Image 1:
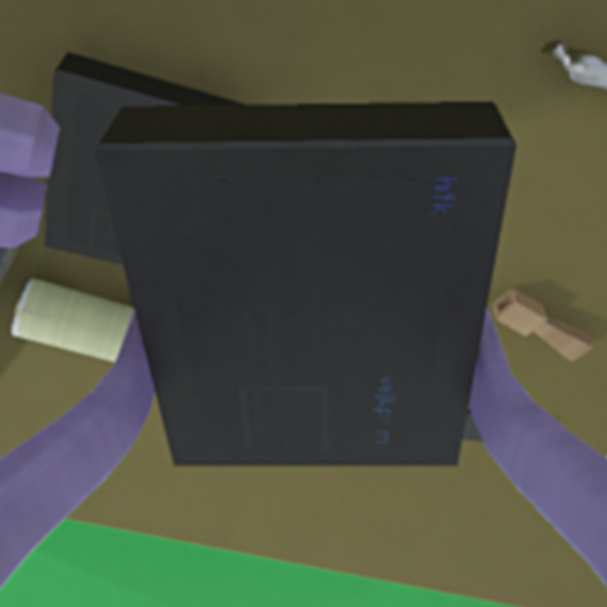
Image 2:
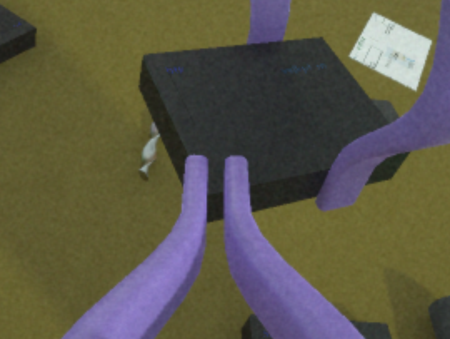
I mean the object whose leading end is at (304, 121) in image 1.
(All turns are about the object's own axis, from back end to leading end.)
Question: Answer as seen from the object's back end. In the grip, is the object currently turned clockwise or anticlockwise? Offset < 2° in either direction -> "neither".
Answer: neither

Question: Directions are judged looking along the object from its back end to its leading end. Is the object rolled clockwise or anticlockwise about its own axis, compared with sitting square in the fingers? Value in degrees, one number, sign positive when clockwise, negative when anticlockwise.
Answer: -1
